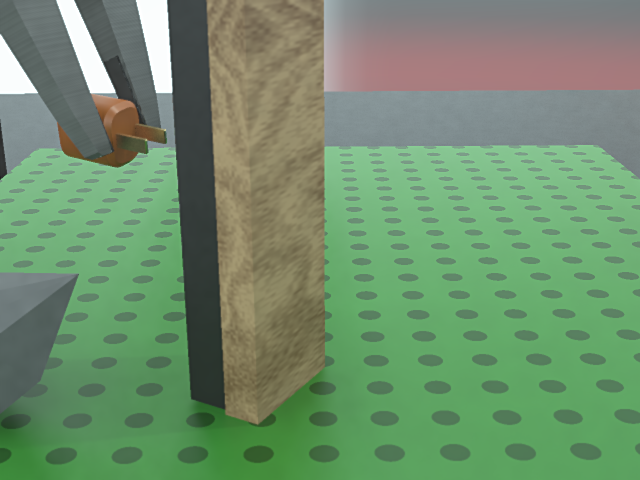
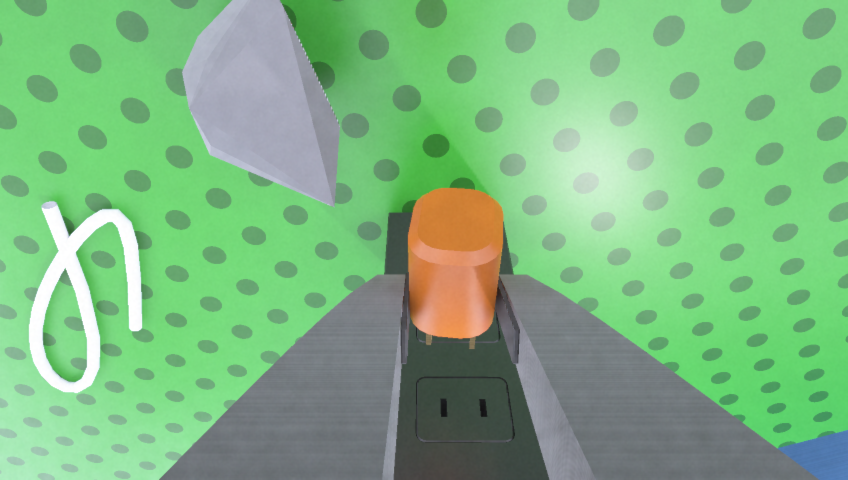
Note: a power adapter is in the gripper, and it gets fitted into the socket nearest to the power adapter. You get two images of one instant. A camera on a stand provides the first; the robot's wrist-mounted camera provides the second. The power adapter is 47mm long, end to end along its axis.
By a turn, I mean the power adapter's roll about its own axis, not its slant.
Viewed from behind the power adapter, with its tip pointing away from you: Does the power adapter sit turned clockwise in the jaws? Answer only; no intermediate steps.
yes
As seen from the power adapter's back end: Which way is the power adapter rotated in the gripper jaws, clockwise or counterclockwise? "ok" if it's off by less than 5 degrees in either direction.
clockwise
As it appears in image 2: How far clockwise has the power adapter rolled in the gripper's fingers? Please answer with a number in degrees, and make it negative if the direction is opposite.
+7
